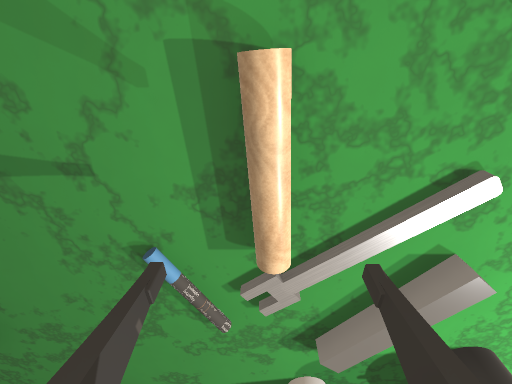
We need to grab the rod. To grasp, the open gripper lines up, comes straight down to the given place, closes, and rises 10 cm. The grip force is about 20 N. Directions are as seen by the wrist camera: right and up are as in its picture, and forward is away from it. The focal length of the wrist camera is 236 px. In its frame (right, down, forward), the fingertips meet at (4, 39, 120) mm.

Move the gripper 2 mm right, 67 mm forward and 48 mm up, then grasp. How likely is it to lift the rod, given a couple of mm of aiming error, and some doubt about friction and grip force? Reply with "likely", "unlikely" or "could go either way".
likely

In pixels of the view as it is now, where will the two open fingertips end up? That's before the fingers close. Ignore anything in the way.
(200, 180) and (327, 180)

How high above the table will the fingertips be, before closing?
20 mm

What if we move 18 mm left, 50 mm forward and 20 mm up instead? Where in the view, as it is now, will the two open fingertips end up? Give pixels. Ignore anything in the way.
(167, 218) and (306, 219)

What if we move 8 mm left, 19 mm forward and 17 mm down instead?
(163, 285) and (333, 287)
